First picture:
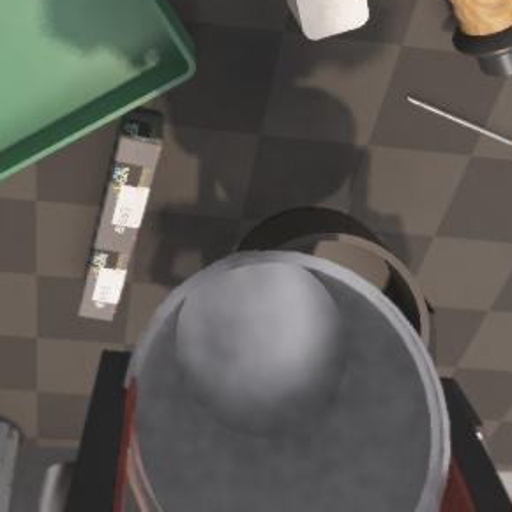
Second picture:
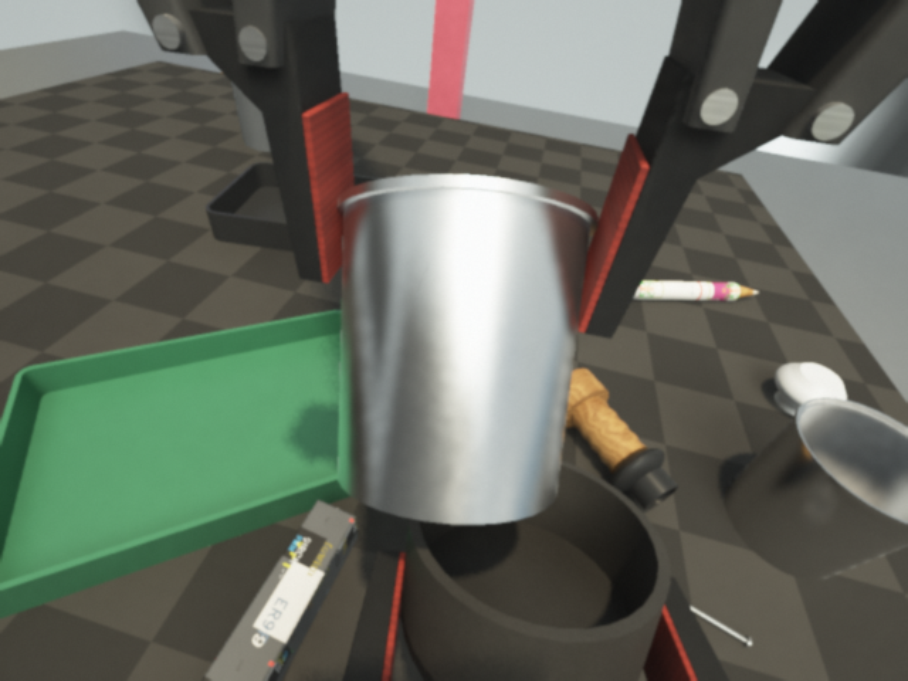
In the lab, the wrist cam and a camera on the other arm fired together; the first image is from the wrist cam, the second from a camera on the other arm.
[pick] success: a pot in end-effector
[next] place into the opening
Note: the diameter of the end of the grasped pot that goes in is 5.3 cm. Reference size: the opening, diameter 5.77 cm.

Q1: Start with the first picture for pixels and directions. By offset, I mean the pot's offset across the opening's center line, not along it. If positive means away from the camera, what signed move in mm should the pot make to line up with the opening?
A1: +8.0 mm

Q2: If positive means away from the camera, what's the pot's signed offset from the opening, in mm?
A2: -8.0 mm

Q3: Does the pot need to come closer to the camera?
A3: No.

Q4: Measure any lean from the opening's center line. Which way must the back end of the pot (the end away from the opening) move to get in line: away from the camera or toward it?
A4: Away from the camera

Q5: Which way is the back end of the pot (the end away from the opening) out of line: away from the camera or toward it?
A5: Toward it

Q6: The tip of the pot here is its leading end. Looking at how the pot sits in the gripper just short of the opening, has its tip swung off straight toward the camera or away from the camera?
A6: Its tip has swung 16° away from the camera.

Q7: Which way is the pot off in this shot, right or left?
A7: It's off to the left.

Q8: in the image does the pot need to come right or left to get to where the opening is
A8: right

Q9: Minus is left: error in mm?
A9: -21.4 mm
